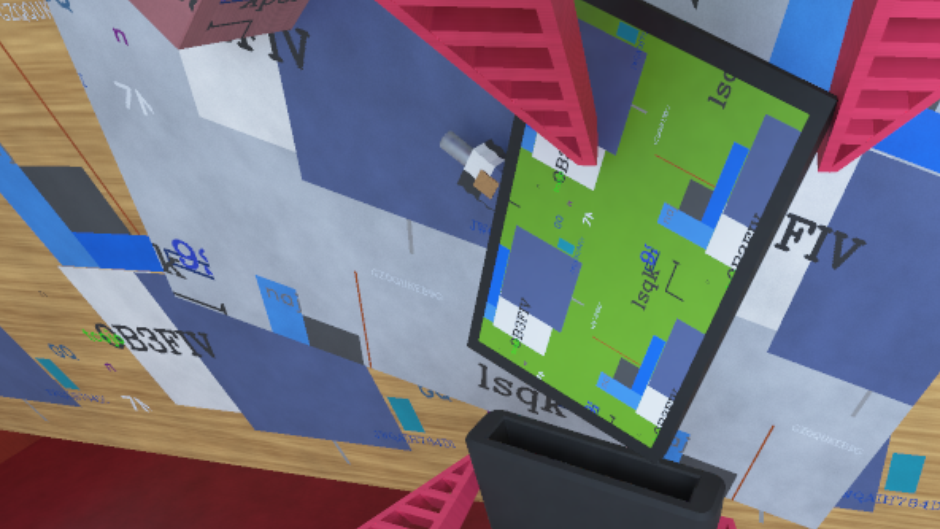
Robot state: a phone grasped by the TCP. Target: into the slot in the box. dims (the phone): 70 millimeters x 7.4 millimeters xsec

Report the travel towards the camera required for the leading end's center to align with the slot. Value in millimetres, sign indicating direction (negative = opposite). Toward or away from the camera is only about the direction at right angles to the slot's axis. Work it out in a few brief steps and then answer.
Leading end at [565, 400], slot at [591, 456]
Gap along the axis ≈ 24.0 mm
Pushed straight in, it lands at [571, 453]
Its miss has a component of 5.7 px away from the camera
Scale that way ≈ 2.23 px/mm
Offset = 5.7 / 2.23 = 2.6 mm
Answer: 2.6
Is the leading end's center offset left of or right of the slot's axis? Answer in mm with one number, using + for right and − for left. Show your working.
Leading end at [565, 400], slot at [591, 456]
Gap along the axis ≈ 24.0 mm
Pushed straight in, it lands at [571, 453]
Its miss has a component of 19.3 px left
Scale that way ≈ 3.04 px/mm
Offset = 19.3 / 3.04 = 6.3 mm
Answer: -6.3
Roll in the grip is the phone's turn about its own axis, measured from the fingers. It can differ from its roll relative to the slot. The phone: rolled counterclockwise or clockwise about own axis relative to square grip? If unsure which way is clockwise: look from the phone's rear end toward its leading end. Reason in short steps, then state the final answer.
Across its leading end, its midline runs from [476, 345] to [659, 459]
Square in the fingers, that would run from [453, 362] to [669, 436]
So it's rolled about 22° clockwise
Answer: clockwise
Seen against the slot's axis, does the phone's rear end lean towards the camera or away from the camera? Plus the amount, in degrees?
away, 3°
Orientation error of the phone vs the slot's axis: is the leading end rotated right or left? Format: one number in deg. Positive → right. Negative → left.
-20
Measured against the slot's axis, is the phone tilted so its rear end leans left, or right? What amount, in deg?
right, 20°
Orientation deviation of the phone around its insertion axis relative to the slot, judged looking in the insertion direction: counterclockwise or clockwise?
clockwise
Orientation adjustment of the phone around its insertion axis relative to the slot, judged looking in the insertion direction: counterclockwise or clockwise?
counterclockwise
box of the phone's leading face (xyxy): [469, 342, 663, 464]
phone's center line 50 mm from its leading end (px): [614, 255]
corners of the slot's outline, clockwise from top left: [504, 417], [698, 477], [688, 500], [487, 436]
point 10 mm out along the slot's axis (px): [589, 435]
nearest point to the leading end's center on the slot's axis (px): [586, 404]
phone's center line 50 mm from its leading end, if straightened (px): [548, 252]
